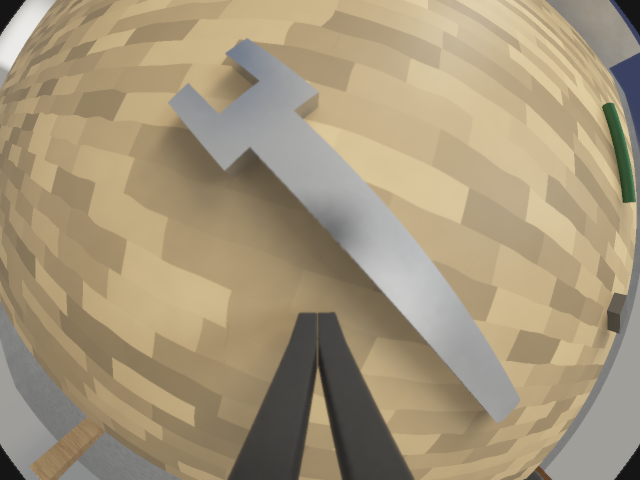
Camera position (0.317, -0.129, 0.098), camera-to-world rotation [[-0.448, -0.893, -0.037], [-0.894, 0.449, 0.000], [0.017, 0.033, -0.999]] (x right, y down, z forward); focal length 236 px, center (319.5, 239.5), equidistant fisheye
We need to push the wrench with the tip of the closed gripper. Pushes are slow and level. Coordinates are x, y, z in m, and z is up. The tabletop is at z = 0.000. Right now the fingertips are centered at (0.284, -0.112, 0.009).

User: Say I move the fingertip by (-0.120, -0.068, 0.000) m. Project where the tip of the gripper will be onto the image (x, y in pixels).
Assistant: (494, 410)

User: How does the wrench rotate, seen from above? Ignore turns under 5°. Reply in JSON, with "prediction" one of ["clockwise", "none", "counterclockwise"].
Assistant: {"prediction": "none"}
